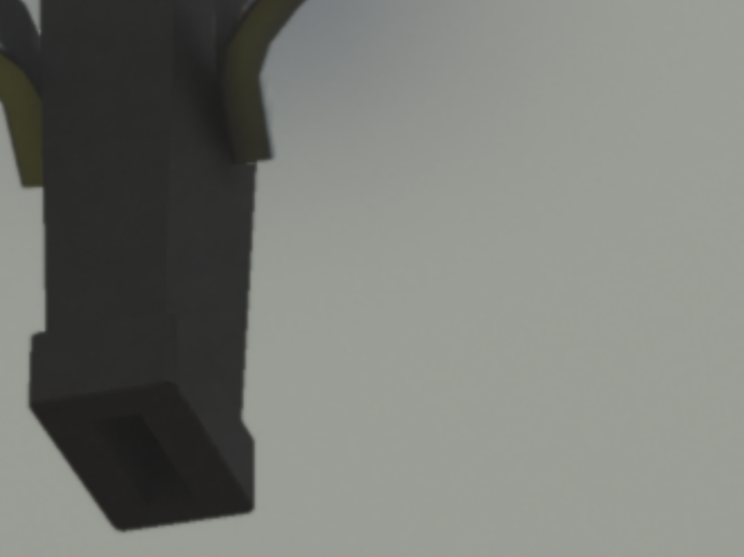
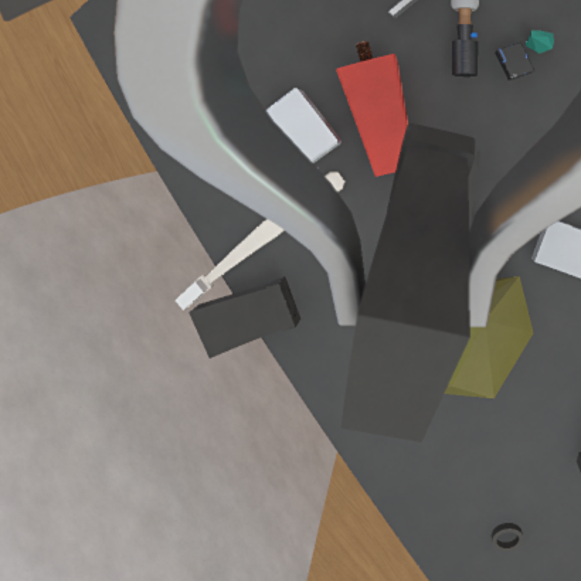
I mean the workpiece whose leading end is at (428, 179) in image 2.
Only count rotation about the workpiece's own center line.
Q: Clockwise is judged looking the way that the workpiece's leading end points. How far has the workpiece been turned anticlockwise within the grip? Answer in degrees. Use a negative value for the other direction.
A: -11

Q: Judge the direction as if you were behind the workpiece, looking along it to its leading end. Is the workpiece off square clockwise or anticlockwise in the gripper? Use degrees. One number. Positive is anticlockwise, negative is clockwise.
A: -11

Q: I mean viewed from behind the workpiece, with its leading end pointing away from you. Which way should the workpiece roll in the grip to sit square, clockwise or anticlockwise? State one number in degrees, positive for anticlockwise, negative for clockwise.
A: 11

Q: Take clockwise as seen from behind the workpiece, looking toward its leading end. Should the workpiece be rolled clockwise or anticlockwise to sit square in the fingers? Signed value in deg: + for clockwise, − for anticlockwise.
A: -11
